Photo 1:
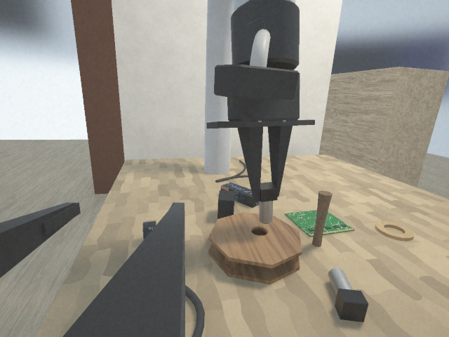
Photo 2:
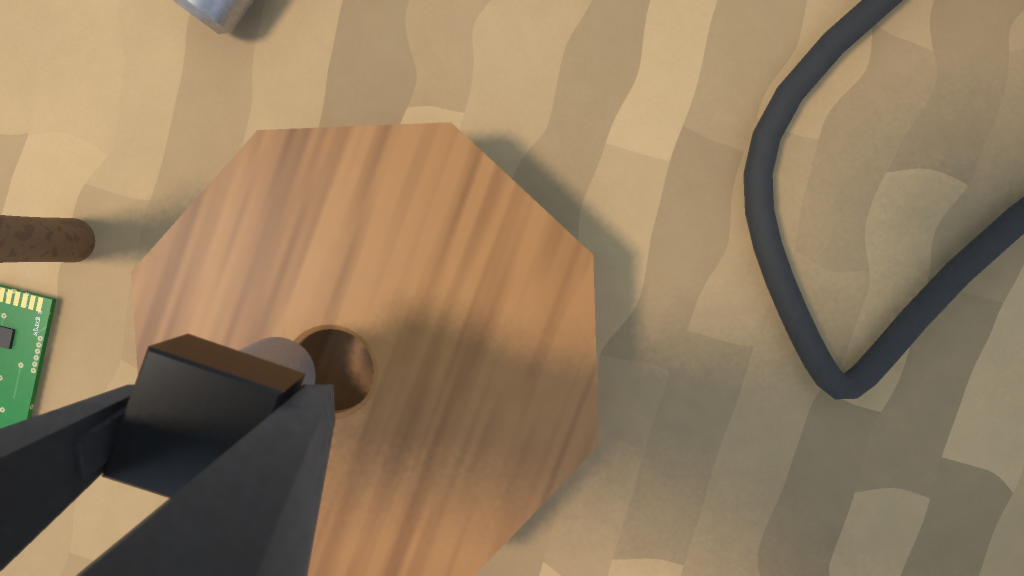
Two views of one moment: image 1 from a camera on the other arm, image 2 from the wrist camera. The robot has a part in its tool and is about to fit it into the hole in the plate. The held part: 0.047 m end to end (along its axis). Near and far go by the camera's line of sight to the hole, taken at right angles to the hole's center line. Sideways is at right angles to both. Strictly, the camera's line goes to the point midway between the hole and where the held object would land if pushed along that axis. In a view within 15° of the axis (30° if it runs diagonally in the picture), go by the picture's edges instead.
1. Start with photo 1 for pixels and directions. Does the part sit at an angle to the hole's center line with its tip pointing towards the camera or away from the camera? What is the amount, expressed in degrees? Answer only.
Away, 3.7 degrees

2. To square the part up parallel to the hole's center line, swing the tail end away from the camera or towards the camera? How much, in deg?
Away, 3.7 degrees

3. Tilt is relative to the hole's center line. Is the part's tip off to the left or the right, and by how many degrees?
The right, 4.0°

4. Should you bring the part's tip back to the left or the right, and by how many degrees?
The left, 4.0°

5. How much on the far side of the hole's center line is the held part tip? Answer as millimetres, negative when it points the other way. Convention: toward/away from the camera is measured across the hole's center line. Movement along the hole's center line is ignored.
4

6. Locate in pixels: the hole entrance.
(259, 230)

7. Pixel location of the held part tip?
(265, 221)

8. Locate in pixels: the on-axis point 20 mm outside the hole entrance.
(260, 215)

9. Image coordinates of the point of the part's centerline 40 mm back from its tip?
(266, 191)

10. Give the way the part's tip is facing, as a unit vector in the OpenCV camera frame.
[0.04, 0.94, 0.33]

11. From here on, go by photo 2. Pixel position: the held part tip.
(278, 373)

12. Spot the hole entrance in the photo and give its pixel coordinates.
(329, 372)

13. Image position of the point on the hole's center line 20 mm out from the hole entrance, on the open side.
(301, 390)

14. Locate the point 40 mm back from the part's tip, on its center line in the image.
(210, 422)

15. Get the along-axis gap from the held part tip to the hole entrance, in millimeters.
12 mm

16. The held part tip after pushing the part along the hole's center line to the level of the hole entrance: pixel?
(296, 364)

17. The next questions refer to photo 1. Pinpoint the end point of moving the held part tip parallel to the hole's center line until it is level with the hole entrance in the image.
(265, 230)

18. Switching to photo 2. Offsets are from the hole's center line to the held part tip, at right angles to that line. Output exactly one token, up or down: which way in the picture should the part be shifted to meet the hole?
down

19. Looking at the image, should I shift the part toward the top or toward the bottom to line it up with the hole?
Shift it toward the bottom of the image.
